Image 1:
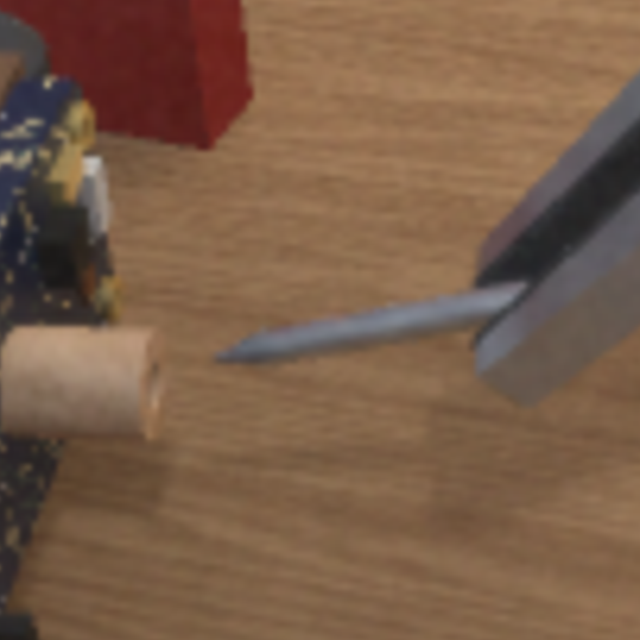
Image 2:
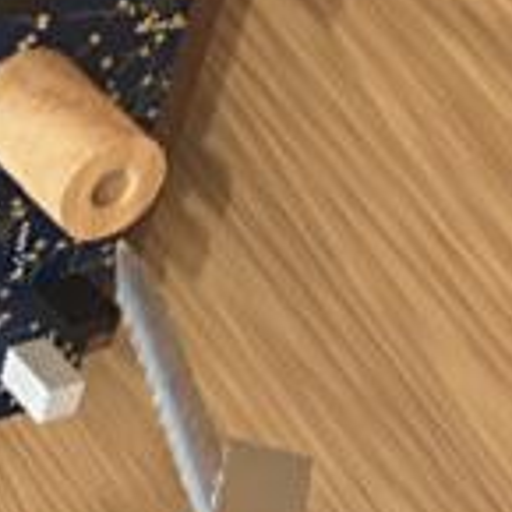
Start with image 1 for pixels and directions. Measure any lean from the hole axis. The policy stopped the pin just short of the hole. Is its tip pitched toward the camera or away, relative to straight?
Its tip is pitched away from the camera.
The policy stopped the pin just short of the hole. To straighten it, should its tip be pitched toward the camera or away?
Its tip should be pitched toward the camera.
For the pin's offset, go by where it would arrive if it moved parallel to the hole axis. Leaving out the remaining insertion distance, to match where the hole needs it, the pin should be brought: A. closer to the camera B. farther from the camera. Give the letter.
B
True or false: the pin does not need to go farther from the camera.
False
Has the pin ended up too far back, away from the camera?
No
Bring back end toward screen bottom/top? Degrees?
Toward screen bottom, 11°
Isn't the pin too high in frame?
Yes
